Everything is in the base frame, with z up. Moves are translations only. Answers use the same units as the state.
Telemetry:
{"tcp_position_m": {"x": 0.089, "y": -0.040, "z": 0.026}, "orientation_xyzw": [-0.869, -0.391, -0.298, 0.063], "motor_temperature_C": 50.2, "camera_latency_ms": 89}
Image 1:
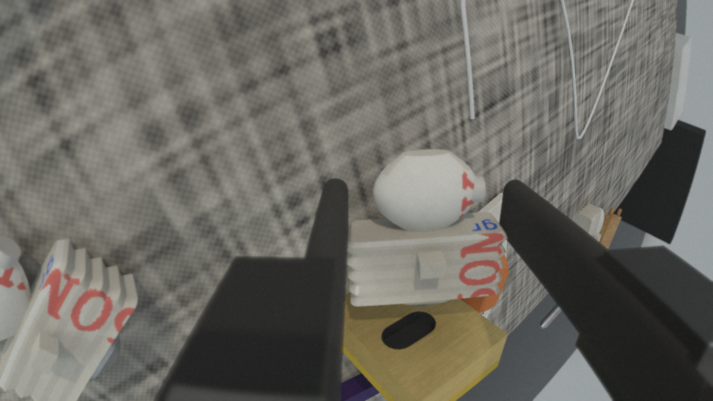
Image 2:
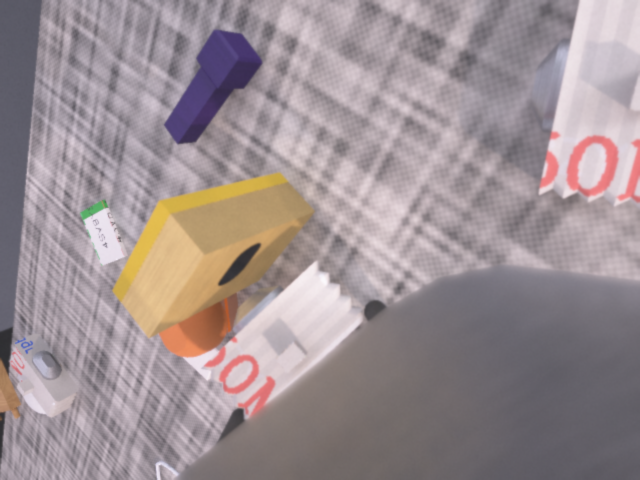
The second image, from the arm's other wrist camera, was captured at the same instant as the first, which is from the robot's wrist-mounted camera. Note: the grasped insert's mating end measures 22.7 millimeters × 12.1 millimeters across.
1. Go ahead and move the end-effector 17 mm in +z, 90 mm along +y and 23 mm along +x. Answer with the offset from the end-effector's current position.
{"x": 0.023, "y": 0.090, "z": 0.017}
